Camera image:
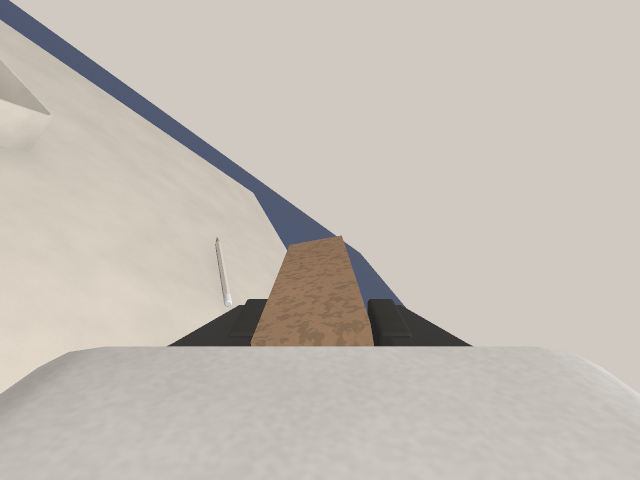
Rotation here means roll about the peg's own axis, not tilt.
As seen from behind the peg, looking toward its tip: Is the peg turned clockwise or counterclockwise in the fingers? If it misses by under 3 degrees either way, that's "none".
counterclockwise
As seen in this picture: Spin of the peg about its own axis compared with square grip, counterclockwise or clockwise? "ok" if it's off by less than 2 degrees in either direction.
counterclockwise
